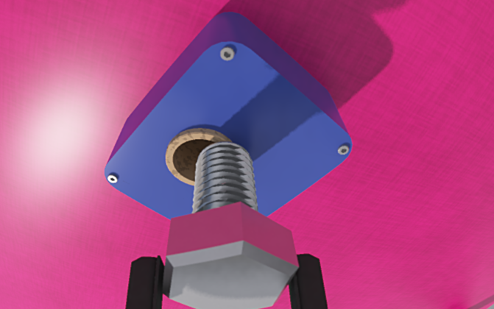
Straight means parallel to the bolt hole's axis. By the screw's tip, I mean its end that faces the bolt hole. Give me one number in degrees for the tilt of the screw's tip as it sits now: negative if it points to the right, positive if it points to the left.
+2°
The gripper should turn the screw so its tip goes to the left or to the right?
So the tip goes to the right.
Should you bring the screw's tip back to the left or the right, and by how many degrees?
The right, 2°
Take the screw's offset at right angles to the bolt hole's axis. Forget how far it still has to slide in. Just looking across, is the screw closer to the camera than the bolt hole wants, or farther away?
closer
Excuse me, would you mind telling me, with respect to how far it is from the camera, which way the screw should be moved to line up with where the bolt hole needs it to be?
Farther from the camera
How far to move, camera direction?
1.9 mm away from the camera.
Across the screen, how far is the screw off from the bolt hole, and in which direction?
8.2 mm to the right
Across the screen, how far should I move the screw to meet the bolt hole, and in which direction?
8.2 mm to the left
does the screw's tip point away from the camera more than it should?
yes
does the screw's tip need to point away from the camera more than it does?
no
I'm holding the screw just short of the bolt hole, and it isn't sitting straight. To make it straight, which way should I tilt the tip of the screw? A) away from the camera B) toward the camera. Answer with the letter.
B
